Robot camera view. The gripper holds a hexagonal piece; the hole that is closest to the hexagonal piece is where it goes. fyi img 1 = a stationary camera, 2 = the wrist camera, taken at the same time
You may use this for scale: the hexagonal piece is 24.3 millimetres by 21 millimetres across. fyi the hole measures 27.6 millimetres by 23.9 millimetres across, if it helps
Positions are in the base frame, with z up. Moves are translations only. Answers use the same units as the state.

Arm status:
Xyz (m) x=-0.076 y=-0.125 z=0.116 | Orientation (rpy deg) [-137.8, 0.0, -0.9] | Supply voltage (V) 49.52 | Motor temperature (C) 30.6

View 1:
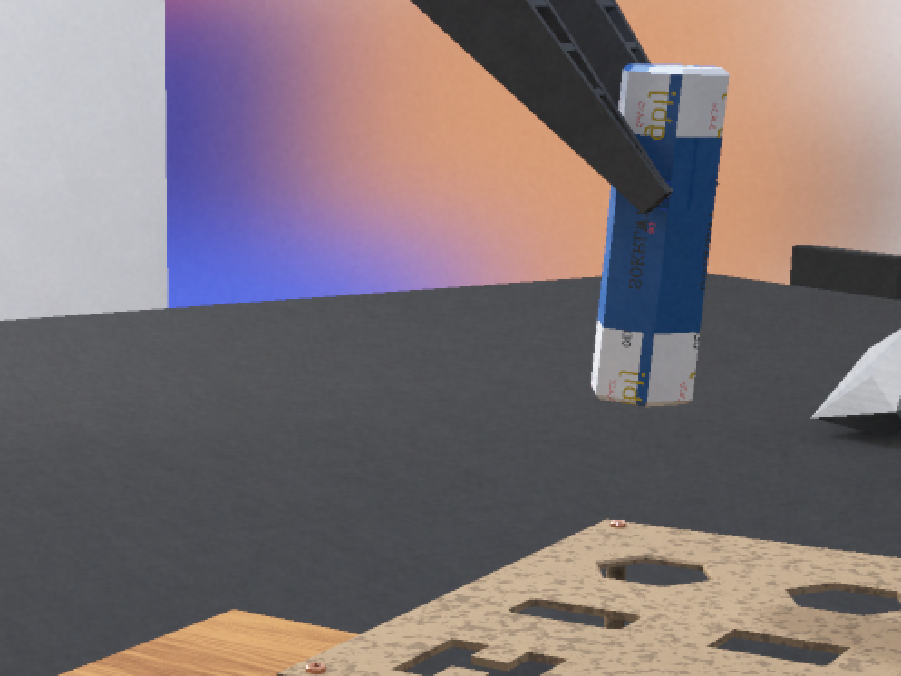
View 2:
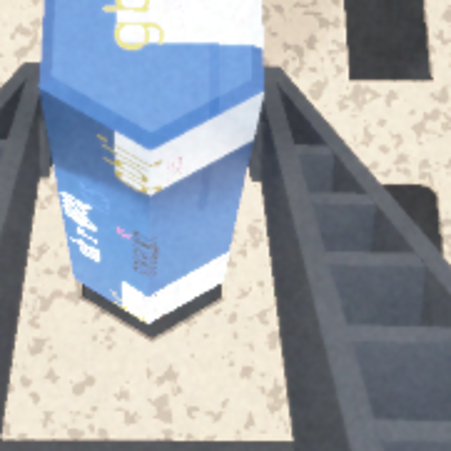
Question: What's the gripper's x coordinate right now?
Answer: -0.076

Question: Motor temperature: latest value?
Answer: 30.6 C

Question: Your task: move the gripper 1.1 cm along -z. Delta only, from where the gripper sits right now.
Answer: x=0.000 y=0.000 z=-0.011
